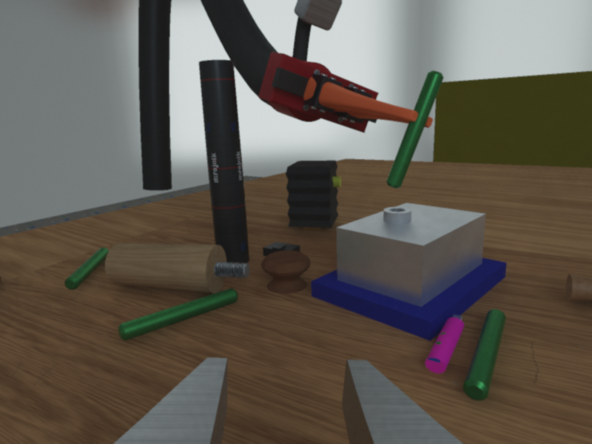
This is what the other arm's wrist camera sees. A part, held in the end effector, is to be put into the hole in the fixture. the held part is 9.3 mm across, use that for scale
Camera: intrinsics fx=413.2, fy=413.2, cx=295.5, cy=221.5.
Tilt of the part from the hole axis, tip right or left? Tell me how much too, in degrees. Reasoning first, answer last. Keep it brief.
Tip at [392, 186]
50 mm back along its center line: [423, 106]
If it were straight, that would be at [394, 101]
The difference has a component of 30.0 px right
At about 1.78 px/mm, that's 30.0 / 1.78 = 16.9 mm
Its top leans asin(16.9 / 50) = 20° that way, so its tip points left
=> 20 deg left

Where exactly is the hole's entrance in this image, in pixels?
[397, 210]

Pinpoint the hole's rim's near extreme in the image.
[397, 211]

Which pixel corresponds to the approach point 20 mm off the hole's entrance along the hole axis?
[398, 177]

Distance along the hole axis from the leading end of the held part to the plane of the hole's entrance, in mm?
14.5 mm

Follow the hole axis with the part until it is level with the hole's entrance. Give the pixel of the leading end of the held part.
[392, 209]
